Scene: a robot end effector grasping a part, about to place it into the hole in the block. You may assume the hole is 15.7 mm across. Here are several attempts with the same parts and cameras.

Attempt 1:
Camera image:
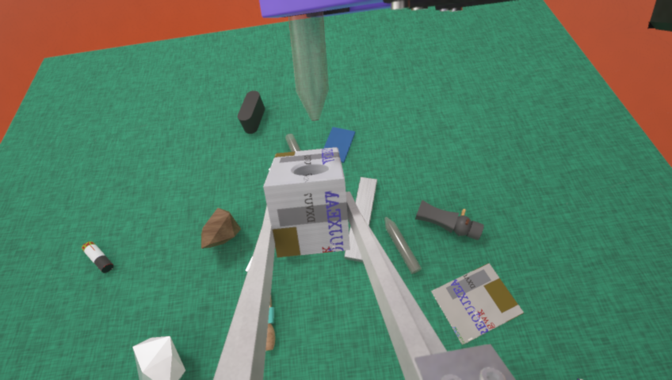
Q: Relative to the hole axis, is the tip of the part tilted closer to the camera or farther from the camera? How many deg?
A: Closer, 5°
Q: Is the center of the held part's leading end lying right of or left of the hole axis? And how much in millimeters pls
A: Right, 4.2 mm
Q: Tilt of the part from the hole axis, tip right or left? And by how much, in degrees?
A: Left, 1°
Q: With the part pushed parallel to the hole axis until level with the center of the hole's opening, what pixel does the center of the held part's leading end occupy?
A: (320, 164)
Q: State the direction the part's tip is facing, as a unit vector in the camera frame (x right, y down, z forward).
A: [0.07, 0.94, 0.32]

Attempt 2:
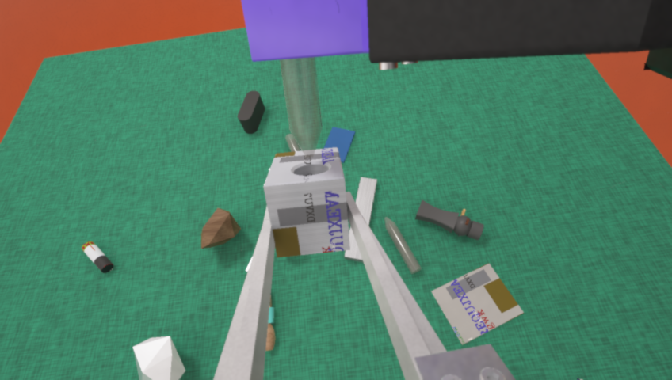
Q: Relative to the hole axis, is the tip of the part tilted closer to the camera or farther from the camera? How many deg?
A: 0°
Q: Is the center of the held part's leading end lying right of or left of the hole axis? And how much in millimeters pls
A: 0.0 mm
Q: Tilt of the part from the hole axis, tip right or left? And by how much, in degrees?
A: 0°
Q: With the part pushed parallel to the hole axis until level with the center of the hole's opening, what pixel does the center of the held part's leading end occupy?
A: (311, 167)
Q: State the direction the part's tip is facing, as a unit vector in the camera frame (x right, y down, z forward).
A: [0.08, 0.91, 0.41]
